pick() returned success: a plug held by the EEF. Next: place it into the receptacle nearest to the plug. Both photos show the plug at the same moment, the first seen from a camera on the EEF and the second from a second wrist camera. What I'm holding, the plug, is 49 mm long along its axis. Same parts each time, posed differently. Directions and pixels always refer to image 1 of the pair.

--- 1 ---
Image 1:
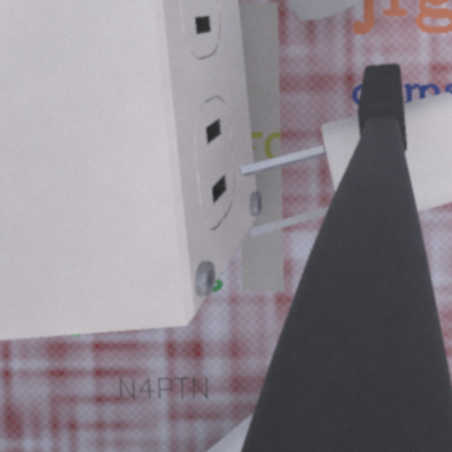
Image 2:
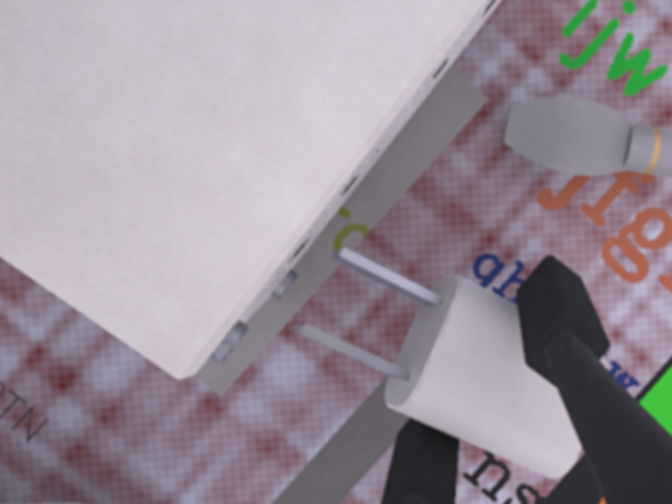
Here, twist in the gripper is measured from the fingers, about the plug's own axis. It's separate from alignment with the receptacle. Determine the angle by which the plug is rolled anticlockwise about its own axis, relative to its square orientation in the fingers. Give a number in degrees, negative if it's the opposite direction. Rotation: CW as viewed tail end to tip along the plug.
-31
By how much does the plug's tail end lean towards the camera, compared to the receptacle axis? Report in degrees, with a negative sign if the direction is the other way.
-8
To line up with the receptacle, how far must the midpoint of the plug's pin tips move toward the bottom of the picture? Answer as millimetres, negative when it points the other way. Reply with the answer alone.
-9.2
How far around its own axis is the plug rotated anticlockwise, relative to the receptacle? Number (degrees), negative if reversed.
-23
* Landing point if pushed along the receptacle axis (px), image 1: (219, 204)

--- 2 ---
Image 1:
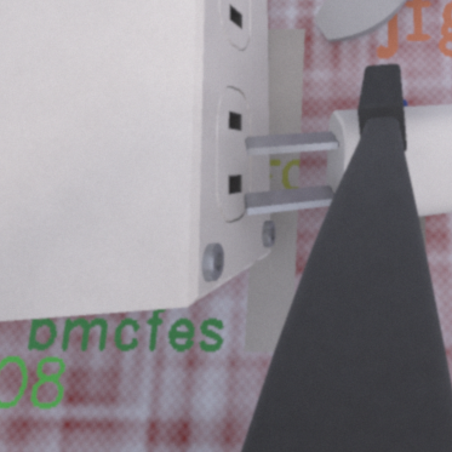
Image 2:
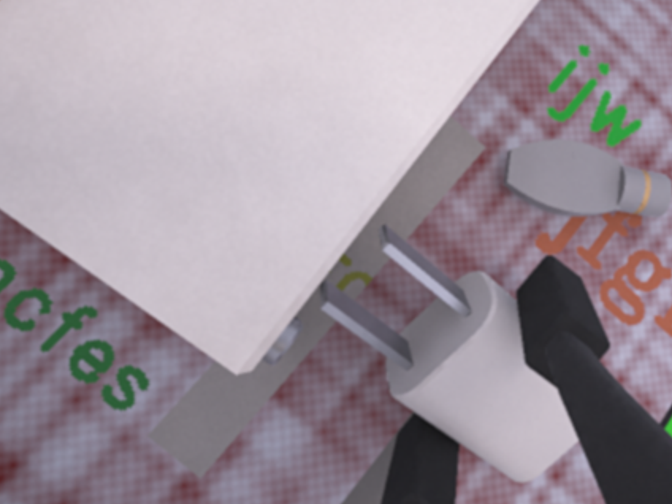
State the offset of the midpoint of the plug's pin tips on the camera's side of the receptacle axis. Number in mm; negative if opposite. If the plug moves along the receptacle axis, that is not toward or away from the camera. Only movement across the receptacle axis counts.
0.0
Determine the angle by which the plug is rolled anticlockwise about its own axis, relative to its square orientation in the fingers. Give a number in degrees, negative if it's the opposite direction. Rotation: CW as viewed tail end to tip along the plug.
1
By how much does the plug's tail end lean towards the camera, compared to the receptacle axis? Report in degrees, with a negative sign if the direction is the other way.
-21
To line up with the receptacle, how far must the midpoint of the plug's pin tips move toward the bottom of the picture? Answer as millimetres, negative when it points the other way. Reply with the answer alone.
-4.8
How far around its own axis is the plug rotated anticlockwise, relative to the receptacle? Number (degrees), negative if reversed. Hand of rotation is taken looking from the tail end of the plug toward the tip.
26
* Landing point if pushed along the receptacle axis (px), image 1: (235, 176)
